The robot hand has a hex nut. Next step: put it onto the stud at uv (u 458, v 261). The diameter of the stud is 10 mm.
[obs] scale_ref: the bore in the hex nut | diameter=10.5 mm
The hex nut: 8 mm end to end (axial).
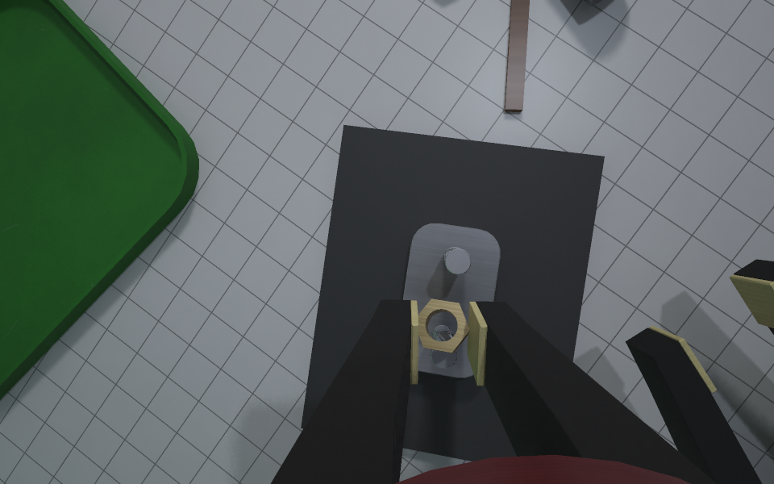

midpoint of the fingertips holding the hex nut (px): [442, 327]
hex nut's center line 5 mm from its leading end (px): [442, 326]
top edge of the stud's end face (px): [458, 248]
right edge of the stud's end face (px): [471, 261]
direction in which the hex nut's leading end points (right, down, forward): [0.19, 0.26, 0.95]
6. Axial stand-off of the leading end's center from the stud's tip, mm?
Hard to tell from nearly end-on: roughly 7 to 25 mm. A side view would help.
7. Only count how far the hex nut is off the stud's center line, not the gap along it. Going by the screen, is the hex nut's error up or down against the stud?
The error is down on the screen.
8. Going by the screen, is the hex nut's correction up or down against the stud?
The correction is up on the screen.
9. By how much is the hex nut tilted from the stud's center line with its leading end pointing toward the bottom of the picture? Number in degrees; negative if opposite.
15.6
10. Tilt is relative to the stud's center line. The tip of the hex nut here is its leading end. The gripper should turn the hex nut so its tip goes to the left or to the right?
So the tip goes to the left.
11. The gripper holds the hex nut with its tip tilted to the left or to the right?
The tip is tilted to the right.
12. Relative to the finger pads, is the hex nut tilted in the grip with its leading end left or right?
right
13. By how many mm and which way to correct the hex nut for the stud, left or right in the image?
5.6 mm right
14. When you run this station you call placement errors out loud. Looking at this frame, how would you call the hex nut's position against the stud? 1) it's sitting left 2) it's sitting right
1
